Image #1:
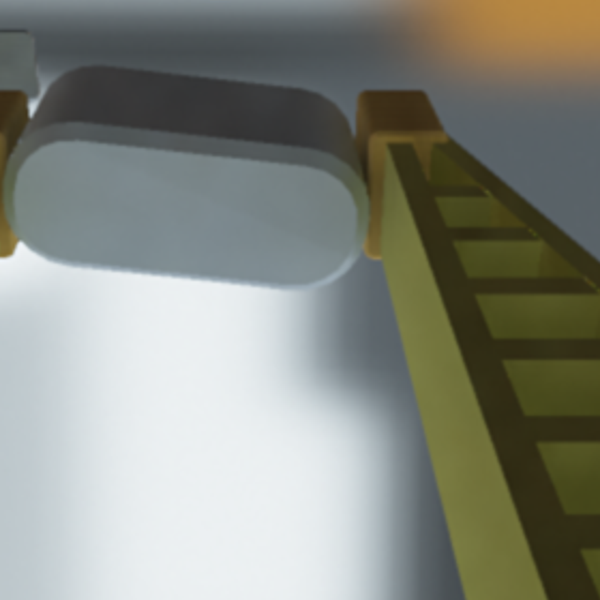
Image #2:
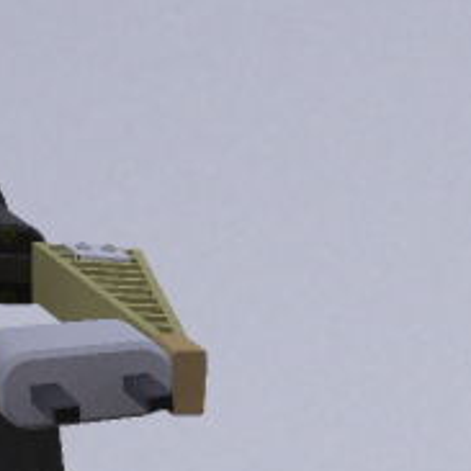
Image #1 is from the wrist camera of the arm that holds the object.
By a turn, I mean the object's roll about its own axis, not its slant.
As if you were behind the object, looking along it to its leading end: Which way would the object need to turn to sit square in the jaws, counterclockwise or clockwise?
Counterclockwise
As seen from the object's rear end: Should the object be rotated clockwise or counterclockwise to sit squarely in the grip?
Counterclockwise
